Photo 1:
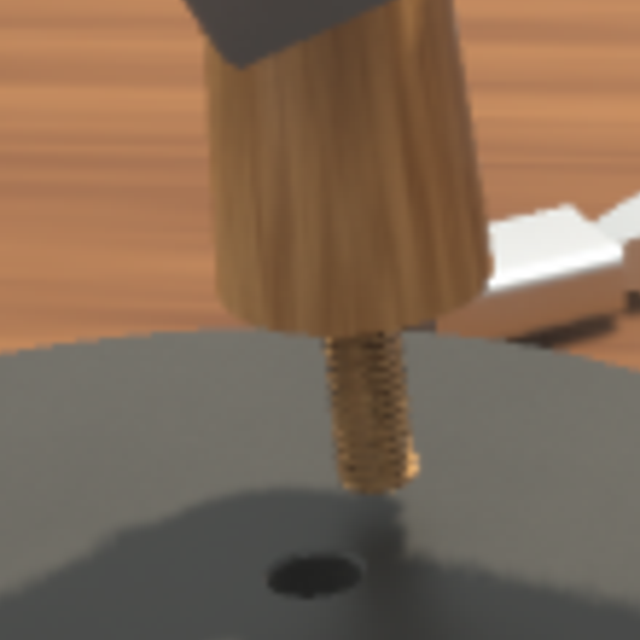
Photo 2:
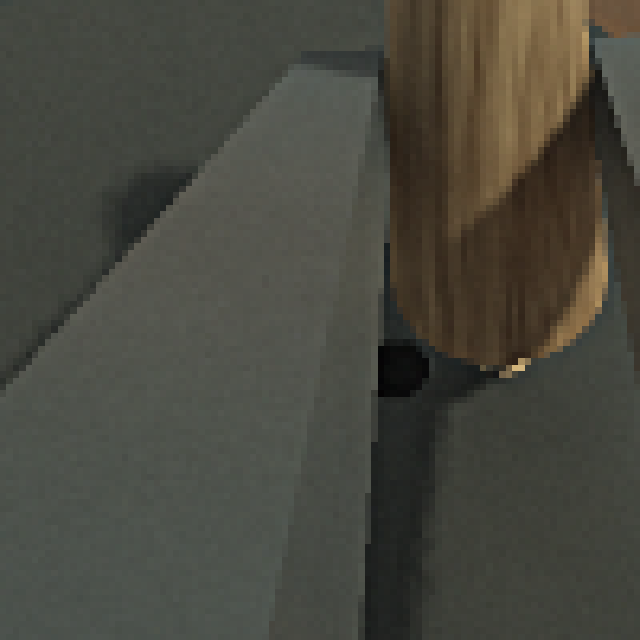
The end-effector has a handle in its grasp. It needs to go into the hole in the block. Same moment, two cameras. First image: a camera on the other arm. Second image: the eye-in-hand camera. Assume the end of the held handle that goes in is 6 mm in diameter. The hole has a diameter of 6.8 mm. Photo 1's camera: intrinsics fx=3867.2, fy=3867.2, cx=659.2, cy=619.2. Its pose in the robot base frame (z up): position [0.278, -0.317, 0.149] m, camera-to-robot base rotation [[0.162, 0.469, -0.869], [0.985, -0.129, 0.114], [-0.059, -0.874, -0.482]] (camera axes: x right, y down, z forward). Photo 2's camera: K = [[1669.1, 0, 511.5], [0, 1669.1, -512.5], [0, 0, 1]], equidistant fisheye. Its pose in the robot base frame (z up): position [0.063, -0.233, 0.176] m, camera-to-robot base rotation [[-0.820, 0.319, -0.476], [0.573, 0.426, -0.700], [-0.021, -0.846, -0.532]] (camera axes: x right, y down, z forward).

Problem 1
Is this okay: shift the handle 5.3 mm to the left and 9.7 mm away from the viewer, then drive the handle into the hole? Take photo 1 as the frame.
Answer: No. That move goes the wrong way. Move the handle 5.3 mm to the left and 9.7 mm toward the viewer. Then push it straight in.
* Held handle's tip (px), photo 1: [377, 477]
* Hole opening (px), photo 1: [315, 572]
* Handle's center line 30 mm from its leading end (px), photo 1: [337, 99]
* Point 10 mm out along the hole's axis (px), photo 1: [300, 449]
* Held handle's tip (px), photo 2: [503, 351]
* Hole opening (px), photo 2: [396, 368]
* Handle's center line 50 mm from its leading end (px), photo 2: [488, 56]
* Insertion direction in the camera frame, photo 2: [0.02, 0.85, 0.53]
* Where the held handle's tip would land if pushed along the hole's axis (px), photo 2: [504, 362]
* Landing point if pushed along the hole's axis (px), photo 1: [380, 505]
